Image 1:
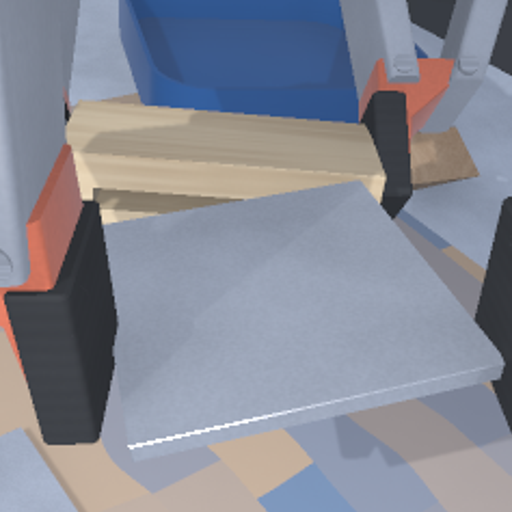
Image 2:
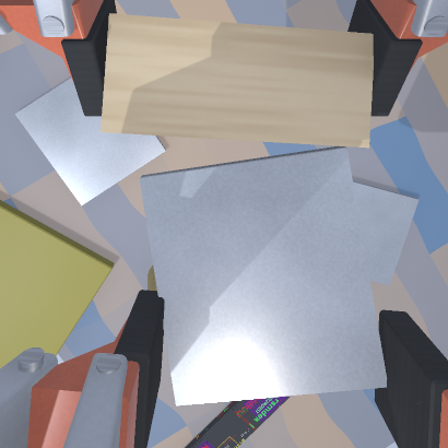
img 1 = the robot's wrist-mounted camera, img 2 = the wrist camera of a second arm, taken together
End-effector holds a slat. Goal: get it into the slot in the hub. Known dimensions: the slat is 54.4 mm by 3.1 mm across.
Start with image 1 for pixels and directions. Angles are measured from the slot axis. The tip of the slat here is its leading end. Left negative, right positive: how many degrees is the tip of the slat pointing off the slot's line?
-13°
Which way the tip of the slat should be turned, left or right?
It should be turned to the right.
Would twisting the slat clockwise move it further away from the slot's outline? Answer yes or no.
No
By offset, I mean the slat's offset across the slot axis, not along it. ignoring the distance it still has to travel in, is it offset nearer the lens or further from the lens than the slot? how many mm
nearer the lens, 3.1 mm
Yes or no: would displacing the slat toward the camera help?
No
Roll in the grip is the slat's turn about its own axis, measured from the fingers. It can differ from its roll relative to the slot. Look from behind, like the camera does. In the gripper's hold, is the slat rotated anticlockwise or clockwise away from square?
It's rotated anticlockwise by 3 degrees.
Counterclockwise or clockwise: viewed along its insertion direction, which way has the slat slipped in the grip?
It has slipped counterclockwise in the grip.
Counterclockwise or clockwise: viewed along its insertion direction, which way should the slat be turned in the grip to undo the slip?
It should be turned clockwise in the grip.
